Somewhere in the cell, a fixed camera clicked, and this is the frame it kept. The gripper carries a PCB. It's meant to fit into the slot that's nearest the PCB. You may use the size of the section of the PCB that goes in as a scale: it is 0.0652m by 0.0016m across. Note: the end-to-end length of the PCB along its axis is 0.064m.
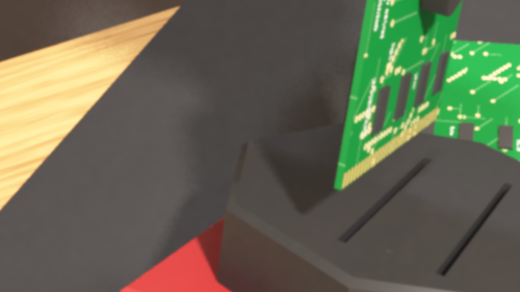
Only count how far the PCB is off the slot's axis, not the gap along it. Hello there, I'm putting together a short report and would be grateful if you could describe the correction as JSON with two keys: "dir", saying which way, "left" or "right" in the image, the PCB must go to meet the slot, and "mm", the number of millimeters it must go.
{"dir": "right", "mm": 2}
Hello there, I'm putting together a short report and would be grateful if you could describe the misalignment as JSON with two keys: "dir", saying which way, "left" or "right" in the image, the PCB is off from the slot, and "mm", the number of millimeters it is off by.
{"dir": "left", "mm": 2}
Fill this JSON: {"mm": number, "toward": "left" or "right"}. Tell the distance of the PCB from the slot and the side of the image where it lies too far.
{"mm": 2, "toward": "left"}
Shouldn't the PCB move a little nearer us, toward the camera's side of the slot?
No
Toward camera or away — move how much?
8 mm away from the camera.
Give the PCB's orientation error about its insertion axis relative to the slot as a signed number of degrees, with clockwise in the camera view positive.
1.6°
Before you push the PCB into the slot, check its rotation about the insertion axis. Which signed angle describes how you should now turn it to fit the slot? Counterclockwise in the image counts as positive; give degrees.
+1.6°
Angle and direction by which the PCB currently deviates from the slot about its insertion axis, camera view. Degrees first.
1.6° clockwise
